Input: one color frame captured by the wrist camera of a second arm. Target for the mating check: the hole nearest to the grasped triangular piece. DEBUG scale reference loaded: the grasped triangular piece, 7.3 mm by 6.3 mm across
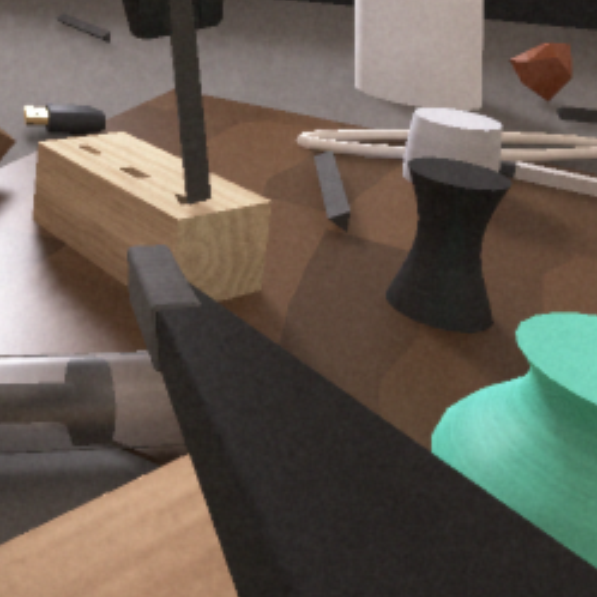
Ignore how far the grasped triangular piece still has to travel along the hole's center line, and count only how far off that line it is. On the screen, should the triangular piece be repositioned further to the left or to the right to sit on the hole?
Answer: It should be repositioned further to the left.
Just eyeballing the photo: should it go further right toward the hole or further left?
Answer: It should go further left.
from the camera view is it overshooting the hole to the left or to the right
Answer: to the right
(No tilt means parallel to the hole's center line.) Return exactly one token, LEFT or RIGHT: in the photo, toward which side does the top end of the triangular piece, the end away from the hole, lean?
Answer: LEFT
